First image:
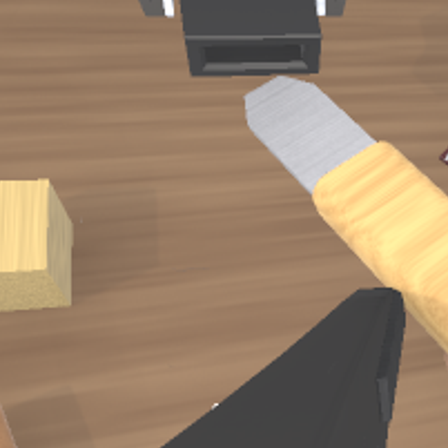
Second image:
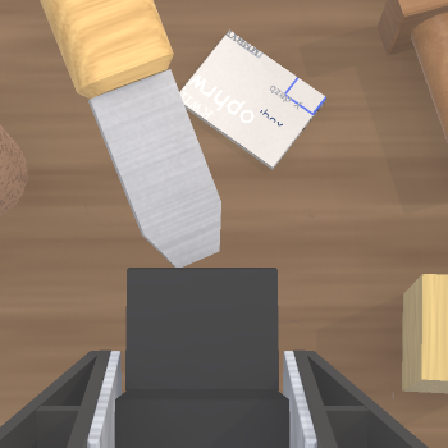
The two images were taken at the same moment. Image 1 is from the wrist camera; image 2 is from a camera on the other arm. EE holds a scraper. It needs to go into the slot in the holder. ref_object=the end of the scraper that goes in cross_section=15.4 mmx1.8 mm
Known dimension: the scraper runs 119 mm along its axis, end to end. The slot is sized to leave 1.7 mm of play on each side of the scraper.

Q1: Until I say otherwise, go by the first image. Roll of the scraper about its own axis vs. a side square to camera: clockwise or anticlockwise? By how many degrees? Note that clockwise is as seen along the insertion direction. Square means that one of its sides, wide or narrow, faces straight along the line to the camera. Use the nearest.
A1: Clockwise, 17 degrees
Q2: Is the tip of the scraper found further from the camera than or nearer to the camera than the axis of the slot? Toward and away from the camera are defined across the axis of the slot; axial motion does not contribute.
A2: Further
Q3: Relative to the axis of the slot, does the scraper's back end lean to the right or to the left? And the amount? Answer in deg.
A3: Right, 23 degrees
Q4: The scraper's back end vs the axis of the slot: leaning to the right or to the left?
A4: Right
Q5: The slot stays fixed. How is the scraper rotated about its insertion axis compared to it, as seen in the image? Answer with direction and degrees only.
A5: counterclockwise 14 degrees
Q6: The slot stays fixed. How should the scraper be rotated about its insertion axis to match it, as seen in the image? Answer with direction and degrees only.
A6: clockwise 14 degrees
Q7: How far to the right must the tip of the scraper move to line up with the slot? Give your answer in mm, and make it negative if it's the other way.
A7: -0.4
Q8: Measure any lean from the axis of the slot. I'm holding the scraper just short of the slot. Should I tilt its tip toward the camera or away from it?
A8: Toward the camera.
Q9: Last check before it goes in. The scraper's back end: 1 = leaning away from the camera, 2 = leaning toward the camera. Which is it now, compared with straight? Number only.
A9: 2
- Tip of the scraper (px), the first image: x=262, y=87
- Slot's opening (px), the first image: x=256, y=57
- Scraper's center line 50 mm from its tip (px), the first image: x=406, y=230
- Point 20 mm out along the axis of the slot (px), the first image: x=270, y=142
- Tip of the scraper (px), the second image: x=198, y=260
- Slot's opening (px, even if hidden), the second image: x=202, y=275
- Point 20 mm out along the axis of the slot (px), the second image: x=202, y=165
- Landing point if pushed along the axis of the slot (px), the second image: x=198, y=280
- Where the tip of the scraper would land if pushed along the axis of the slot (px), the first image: x=260, y=72
